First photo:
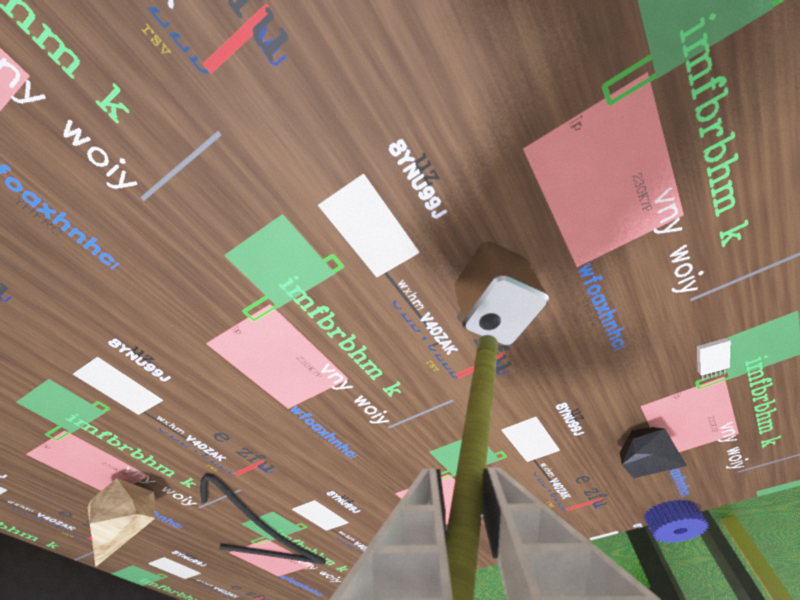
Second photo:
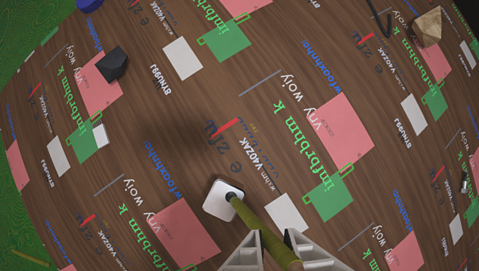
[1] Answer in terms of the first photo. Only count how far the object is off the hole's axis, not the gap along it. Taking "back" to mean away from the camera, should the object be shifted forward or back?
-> back
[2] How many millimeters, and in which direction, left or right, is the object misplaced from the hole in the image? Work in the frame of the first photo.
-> 3 mm, left
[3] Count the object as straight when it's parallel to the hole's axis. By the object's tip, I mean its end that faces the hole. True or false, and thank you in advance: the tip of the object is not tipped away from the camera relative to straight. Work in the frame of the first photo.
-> False
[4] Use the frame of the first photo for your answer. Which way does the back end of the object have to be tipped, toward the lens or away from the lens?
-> Away from the lens
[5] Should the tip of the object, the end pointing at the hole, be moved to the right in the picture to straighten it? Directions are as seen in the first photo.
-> No
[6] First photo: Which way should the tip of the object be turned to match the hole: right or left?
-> Left
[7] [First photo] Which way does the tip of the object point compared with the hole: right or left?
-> Right
